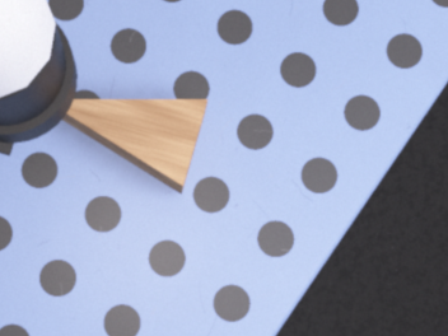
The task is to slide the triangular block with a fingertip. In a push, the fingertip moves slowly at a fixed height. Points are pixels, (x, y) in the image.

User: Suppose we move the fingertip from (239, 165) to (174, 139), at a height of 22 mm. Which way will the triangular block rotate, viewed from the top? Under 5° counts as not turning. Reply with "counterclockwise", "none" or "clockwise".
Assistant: none
